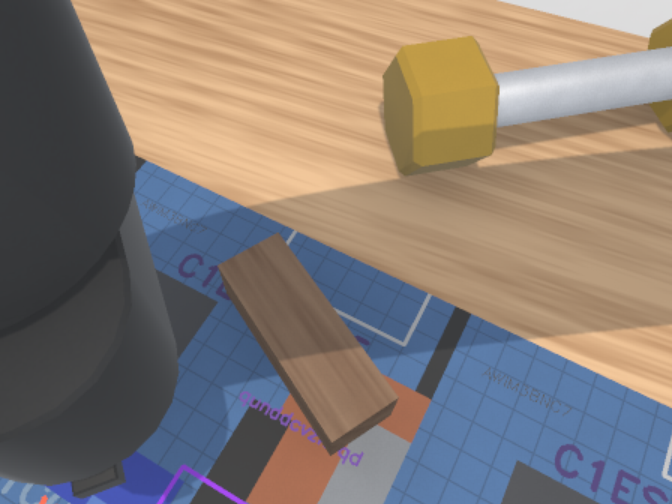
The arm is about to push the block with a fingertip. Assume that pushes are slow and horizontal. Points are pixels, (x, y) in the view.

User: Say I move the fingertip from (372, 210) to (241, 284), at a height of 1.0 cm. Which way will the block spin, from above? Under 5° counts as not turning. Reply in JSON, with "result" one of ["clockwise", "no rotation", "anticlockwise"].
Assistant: {"result": "anticlockwise"}
